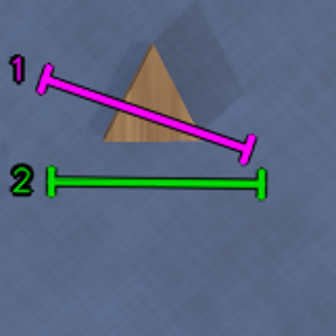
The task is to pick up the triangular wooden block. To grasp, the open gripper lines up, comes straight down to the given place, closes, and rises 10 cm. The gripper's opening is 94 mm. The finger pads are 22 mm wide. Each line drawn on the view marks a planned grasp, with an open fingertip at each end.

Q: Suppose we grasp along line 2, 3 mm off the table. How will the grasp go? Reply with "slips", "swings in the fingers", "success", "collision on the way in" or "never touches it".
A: never touches it
